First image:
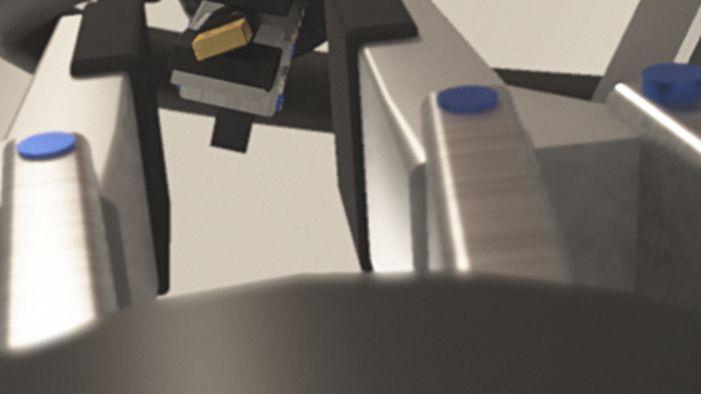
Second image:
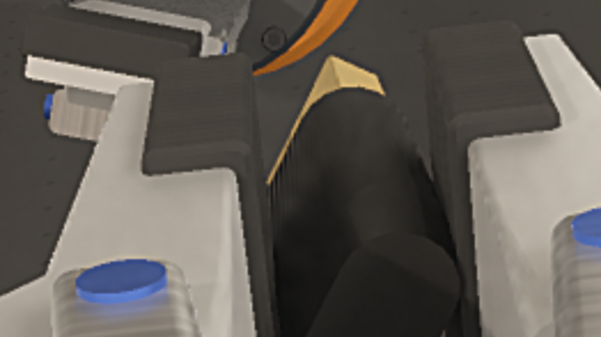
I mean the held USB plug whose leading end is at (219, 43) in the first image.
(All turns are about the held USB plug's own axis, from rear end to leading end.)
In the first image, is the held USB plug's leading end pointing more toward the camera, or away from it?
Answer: toward
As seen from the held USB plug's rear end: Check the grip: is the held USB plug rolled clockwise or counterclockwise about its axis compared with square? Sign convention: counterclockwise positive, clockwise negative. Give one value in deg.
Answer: -32
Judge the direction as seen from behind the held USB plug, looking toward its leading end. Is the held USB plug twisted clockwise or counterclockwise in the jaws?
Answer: clockwise
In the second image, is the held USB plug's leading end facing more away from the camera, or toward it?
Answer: away
